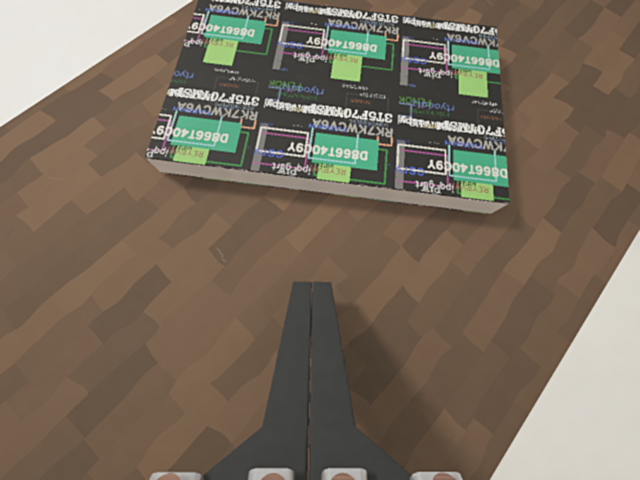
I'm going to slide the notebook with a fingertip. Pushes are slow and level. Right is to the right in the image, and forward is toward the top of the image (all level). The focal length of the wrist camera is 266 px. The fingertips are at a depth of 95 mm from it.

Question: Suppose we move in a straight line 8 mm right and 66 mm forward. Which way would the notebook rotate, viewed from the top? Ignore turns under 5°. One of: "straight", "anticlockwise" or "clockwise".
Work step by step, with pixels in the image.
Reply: The push goes from [311, 298] to [331, 139].
In the image, it goes mostly up.
The center of mass is at [337, 96].
The push's line passes through the center of mass.
Pushing up, through the center of mass, slides it with almost no turn.
Answer: straight
